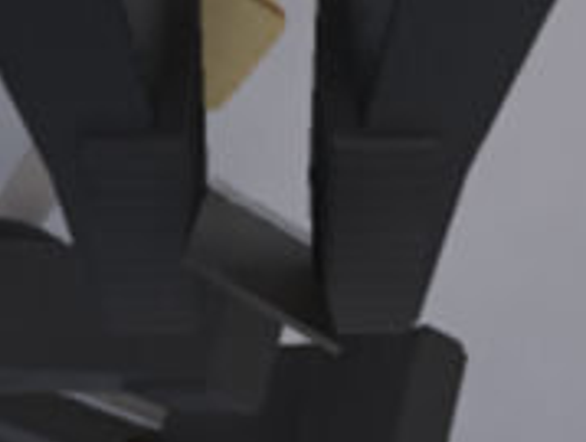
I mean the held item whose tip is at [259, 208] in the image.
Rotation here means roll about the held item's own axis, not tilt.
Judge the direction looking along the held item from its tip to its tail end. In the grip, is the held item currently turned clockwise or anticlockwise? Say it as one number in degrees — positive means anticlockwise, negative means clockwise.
31.2
